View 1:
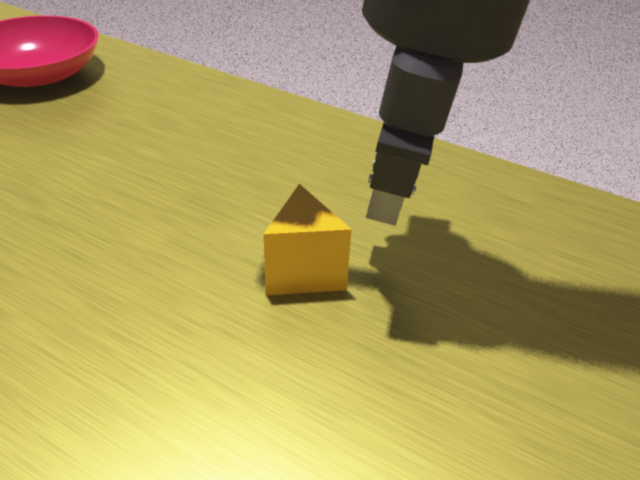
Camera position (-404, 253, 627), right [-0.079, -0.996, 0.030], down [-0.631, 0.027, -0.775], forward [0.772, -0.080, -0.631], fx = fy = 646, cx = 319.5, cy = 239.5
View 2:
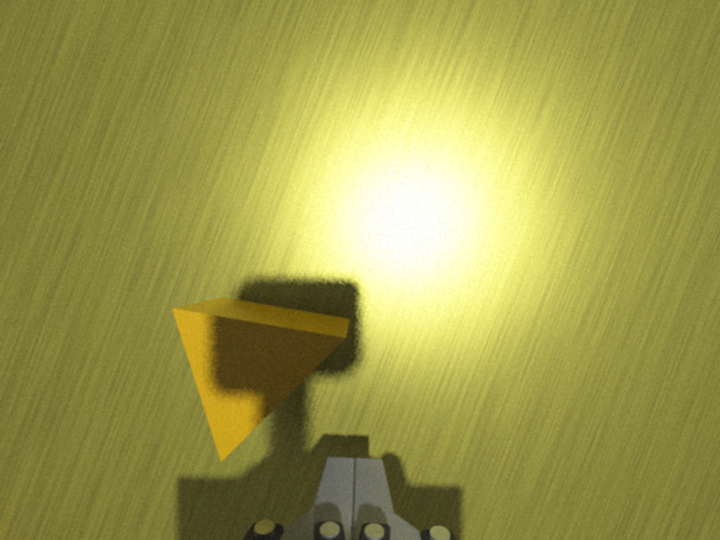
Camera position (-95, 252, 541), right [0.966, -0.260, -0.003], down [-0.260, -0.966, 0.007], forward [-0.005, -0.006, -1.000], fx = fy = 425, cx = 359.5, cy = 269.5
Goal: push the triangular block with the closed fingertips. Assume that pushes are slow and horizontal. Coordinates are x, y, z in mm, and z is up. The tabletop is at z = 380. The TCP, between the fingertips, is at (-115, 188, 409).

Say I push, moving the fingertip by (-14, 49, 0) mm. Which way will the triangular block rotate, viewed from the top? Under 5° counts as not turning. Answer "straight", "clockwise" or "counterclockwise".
counterclockwise

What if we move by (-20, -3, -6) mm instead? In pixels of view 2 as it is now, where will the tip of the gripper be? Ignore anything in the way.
(295, 499)

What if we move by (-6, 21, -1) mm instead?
(316, 422)

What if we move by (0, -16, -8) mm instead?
(367, 519)
